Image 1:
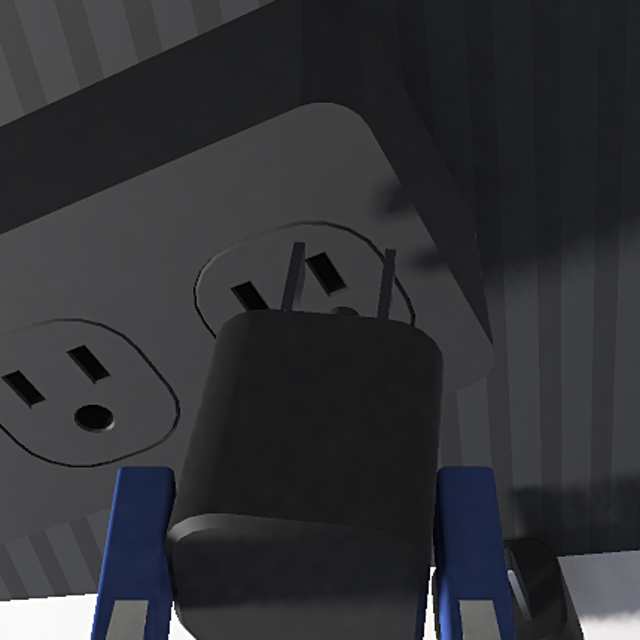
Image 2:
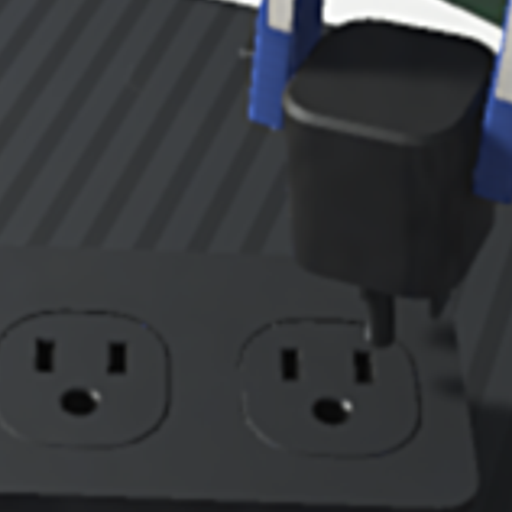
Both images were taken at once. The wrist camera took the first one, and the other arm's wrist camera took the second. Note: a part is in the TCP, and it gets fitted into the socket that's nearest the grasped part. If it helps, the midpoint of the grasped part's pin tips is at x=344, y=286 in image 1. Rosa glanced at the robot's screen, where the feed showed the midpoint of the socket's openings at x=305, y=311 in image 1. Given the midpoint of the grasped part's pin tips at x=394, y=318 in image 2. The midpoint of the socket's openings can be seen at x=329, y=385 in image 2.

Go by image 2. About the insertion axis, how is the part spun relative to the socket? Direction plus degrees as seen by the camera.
CW 26.5°
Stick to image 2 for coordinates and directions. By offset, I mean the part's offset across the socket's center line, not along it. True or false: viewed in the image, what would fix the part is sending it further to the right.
False
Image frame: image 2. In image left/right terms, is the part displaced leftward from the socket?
No
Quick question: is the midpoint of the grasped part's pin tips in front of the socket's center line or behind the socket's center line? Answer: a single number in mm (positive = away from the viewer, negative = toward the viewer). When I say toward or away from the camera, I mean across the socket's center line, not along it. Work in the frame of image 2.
10.2
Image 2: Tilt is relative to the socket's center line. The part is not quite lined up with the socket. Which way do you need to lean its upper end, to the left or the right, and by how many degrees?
To the right, 7.7°
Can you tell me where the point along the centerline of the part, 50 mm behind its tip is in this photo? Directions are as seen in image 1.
x=297, y=590
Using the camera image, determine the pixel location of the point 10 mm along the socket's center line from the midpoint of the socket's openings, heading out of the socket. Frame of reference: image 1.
x=304, y=356
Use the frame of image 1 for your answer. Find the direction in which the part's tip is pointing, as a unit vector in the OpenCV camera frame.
[0.12, -0.69, 0.72]
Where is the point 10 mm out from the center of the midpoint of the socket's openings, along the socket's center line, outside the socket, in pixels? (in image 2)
x=335, y=344
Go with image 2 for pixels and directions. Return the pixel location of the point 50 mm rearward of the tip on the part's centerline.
x=391, y=82
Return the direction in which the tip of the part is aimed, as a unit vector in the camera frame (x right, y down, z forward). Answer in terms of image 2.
[0.12, 0.72, 0.68]
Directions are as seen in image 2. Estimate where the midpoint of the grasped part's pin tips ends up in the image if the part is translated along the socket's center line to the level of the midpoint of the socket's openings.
x=388, y=353
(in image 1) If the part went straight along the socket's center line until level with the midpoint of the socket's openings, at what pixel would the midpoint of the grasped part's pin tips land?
x=343, y=249
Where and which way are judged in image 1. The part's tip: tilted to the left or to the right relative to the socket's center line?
Right
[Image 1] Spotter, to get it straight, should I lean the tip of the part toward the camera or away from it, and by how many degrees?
Away from the camera, 3.2°
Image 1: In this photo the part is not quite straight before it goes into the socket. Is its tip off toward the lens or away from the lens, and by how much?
Toward the lens, 3.2°
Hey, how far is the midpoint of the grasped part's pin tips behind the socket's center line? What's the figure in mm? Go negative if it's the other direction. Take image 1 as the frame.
-12.3
